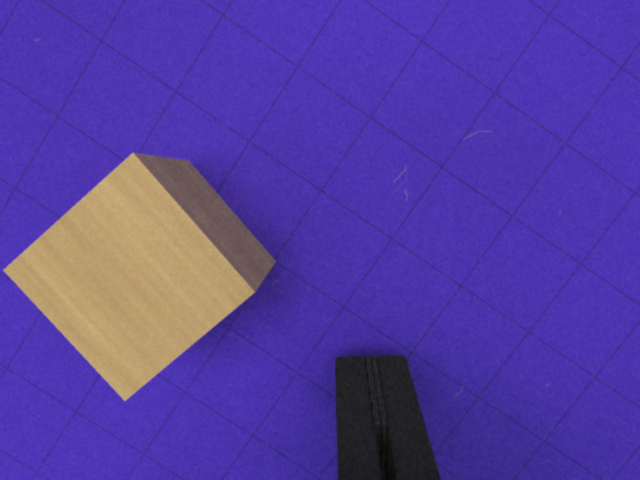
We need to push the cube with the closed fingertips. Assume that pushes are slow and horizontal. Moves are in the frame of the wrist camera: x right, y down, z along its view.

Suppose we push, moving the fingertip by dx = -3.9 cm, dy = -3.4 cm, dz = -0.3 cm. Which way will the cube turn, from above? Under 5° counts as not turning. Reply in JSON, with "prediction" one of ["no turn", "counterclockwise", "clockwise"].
{"prediction": "counterclockwise"}

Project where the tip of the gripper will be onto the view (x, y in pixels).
(233, 268)
